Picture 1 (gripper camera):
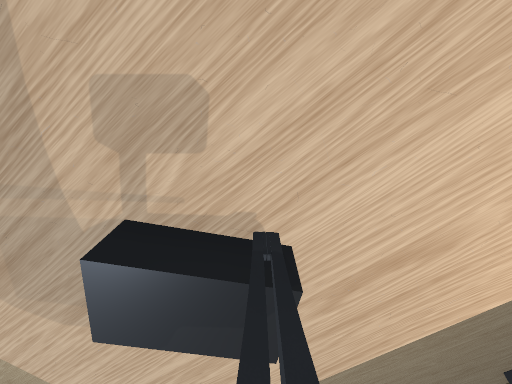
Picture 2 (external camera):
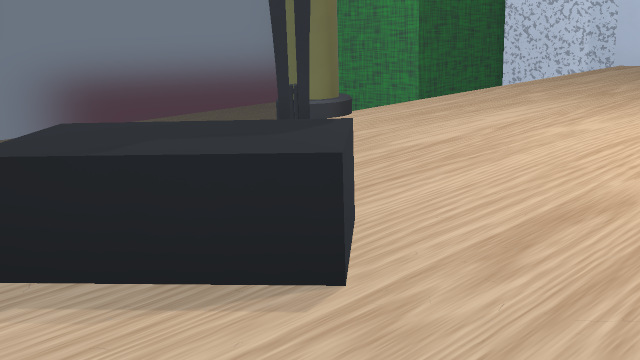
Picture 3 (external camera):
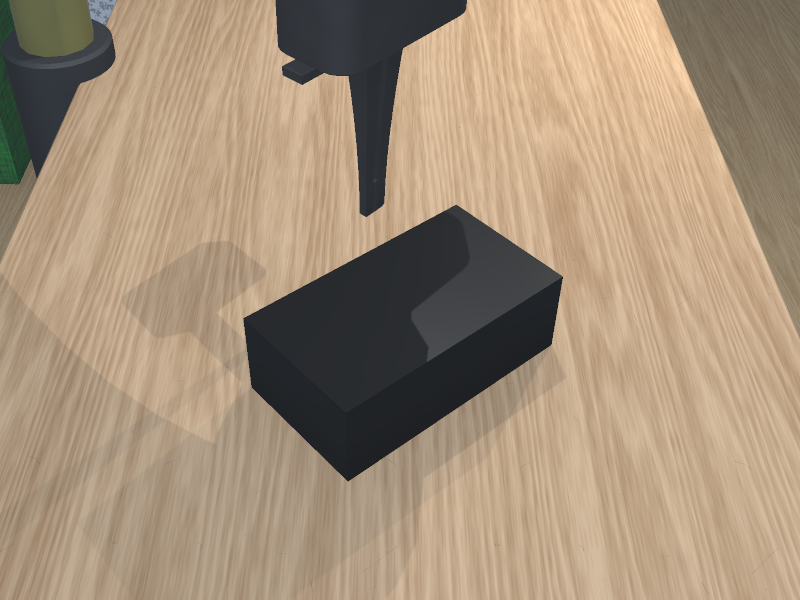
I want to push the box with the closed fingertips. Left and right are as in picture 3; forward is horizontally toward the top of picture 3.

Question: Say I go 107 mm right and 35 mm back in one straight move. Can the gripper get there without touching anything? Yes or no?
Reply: No
